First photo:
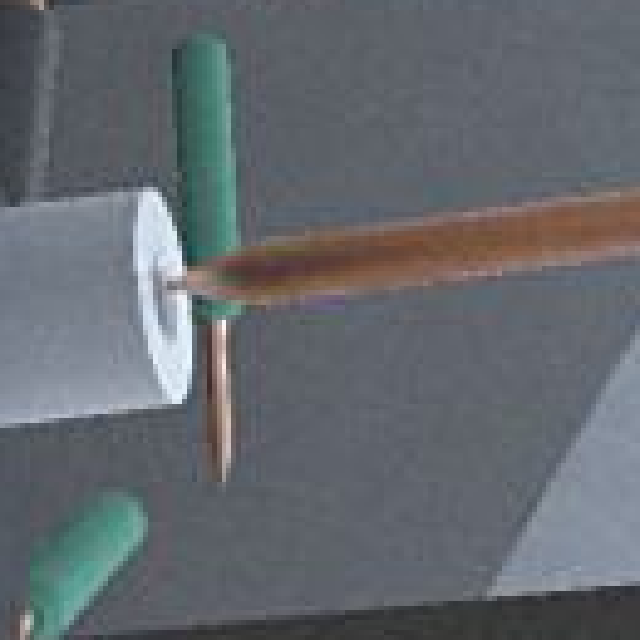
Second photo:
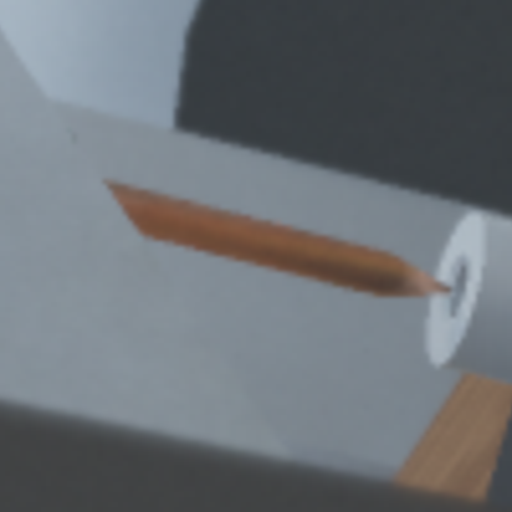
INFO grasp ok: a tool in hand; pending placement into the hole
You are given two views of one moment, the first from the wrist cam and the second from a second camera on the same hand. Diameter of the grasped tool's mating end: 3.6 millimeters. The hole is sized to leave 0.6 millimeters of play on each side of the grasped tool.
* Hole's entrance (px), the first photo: (164, 295)
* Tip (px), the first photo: (165, 286)
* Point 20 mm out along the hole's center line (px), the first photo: (513, 248)
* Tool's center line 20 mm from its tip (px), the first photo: (515, 238)
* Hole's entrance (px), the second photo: (455, 288)
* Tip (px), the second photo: (451, 291)
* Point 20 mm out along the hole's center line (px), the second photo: (207, 224)
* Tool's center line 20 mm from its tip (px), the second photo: (203, 228)
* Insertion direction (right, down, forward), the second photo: [0.97, 0.25, 0.03]
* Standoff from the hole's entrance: 0.2 mm
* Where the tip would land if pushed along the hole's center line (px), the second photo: (452, 292)
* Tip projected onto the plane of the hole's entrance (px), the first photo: (163, 286)
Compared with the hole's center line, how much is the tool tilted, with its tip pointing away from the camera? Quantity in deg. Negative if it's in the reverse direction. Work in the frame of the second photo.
0
